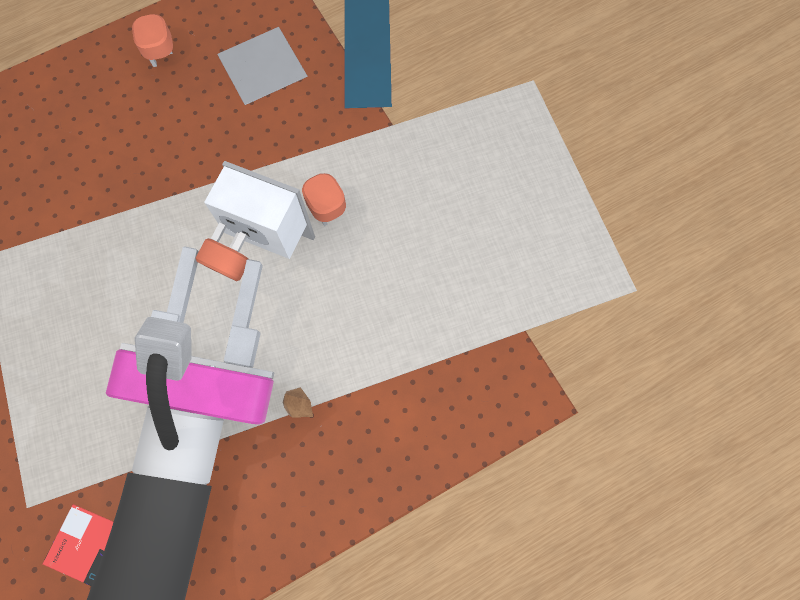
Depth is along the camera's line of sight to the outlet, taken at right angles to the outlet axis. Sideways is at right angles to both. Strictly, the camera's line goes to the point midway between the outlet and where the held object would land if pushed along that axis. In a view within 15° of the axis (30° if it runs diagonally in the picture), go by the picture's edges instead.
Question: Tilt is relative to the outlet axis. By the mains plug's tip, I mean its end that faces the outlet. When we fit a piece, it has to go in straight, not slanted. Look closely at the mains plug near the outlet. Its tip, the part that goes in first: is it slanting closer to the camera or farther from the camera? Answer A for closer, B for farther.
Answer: A

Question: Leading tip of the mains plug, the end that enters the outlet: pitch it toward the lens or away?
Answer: Away

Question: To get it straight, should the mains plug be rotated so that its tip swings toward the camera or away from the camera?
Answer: Away from the camera

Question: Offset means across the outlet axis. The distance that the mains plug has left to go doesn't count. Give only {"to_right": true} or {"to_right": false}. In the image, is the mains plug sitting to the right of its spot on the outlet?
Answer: {"to_right": false}
